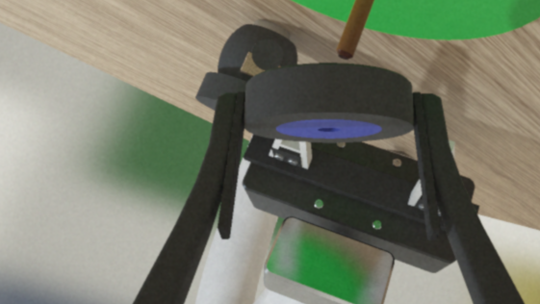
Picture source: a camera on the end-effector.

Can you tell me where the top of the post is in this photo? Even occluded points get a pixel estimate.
(343, 57)

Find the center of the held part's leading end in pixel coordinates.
(328, 86)

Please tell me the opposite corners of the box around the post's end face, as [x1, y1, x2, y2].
[338, 54, 348, 59]

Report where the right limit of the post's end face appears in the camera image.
(348, 59)

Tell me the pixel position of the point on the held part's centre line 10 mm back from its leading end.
(328, 120)

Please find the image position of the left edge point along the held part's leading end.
(246, 84)

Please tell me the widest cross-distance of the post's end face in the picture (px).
11 px

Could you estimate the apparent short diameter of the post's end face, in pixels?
3 px

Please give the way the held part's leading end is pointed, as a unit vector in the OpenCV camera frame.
[0.00, -0.97, 0.24]

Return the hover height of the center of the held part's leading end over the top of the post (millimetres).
8 mm

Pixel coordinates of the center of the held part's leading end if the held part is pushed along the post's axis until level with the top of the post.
(338, 60)

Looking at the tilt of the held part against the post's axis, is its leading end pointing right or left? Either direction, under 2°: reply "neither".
Left

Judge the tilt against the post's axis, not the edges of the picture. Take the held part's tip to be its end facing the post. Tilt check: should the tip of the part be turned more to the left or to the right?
right

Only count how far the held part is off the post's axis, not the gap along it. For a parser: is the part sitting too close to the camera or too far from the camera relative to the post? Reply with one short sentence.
It is too far from the camera.

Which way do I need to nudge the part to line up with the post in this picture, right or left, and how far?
Right, 1 mm

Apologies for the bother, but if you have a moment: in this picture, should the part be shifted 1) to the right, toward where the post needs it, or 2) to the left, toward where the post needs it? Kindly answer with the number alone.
1
